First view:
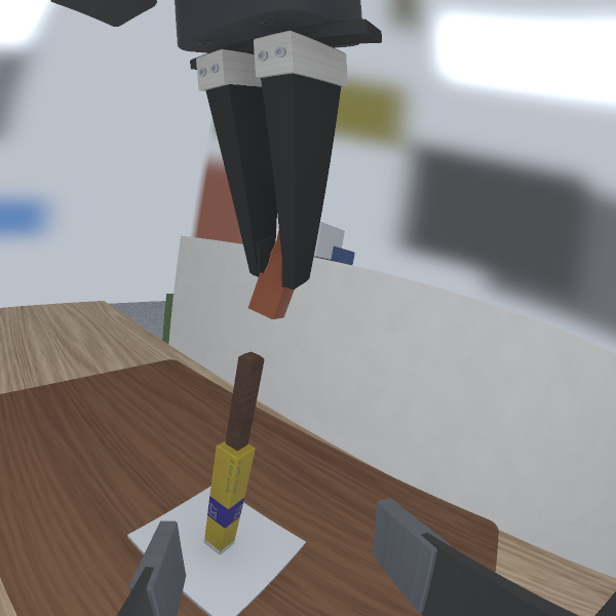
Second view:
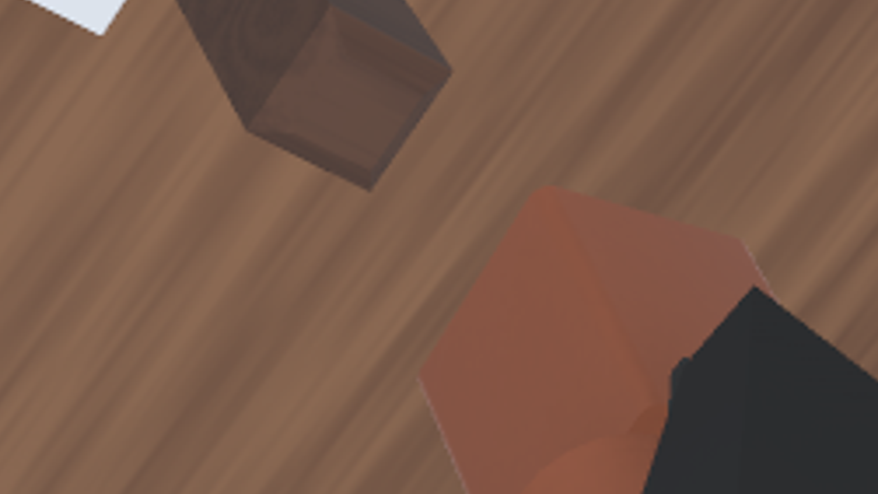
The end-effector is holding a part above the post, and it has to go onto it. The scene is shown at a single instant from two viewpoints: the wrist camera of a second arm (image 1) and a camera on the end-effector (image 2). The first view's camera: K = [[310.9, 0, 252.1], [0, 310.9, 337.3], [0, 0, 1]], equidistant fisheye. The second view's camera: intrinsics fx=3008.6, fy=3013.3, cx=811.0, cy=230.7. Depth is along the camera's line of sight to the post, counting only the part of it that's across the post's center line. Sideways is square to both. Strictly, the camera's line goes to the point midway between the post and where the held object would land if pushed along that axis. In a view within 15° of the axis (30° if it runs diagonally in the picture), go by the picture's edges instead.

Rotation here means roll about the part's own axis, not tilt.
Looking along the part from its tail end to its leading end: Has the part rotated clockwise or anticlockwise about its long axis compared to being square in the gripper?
Anticlockwise
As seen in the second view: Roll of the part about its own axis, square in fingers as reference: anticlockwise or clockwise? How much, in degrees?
Anticlockwise, 11 deg
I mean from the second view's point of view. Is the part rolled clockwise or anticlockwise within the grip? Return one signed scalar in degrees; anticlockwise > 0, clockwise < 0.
11
